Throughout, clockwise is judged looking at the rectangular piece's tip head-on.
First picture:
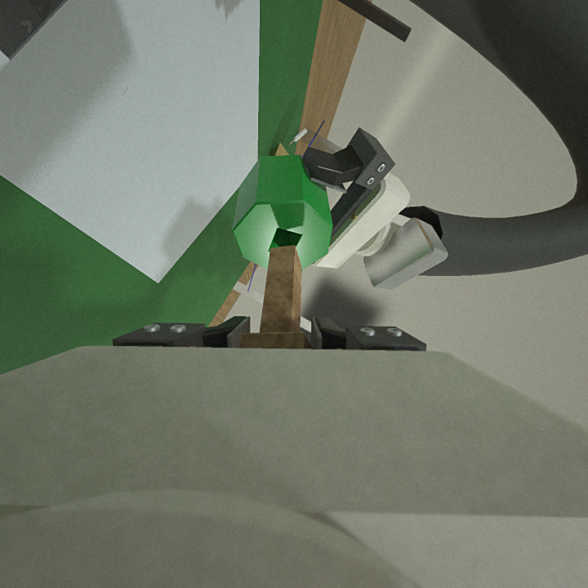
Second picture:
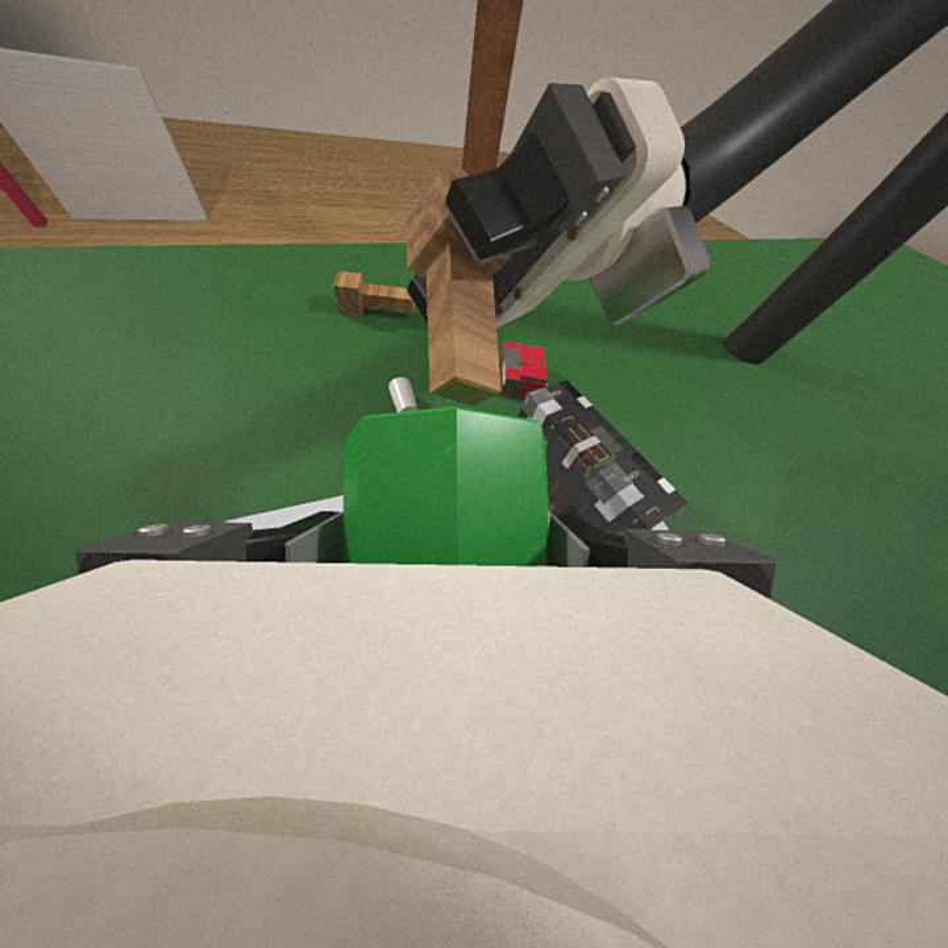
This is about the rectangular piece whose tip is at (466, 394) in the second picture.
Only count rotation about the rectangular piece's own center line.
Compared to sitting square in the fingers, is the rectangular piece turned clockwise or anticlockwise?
clockwise

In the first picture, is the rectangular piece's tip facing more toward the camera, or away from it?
away

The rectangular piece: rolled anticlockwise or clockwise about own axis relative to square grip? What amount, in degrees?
12.8° clockwise
